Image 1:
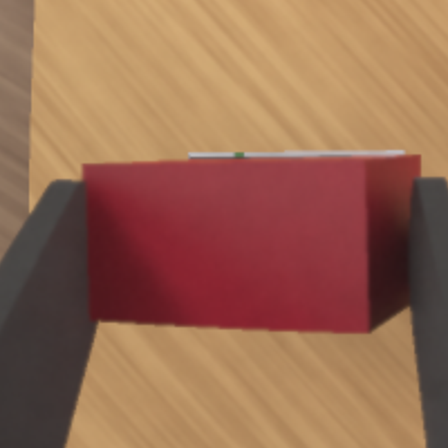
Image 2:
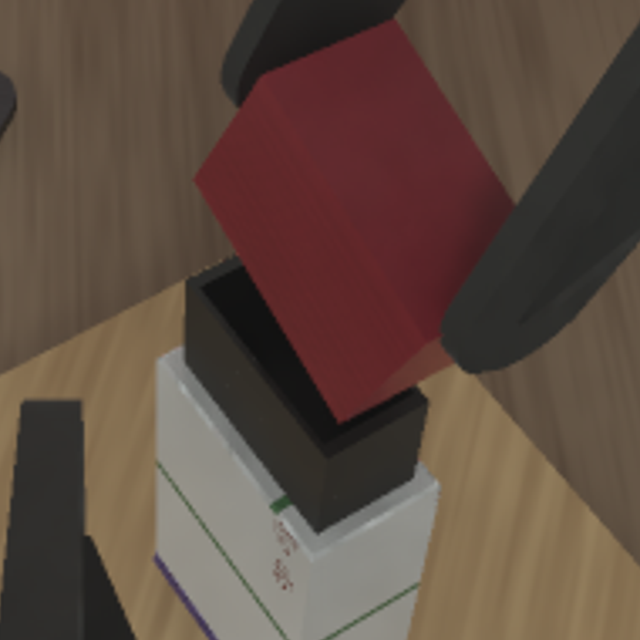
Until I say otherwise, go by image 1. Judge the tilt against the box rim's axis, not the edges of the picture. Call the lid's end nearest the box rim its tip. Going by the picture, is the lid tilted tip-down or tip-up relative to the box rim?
tip-up

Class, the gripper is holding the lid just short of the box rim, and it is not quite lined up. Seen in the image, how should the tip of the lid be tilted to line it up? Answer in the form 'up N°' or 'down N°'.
down 6°

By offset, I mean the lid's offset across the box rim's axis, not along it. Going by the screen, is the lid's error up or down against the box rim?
The error is down on the screen.

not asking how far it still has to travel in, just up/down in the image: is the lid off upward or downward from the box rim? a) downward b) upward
a

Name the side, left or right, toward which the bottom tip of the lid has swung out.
right

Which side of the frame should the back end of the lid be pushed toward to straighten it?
Right

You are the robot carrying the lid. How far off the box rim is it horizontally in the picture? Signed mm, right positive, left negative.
+0.9 mm

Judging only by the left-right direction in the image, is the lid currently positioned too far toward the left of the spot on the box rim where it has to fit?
No
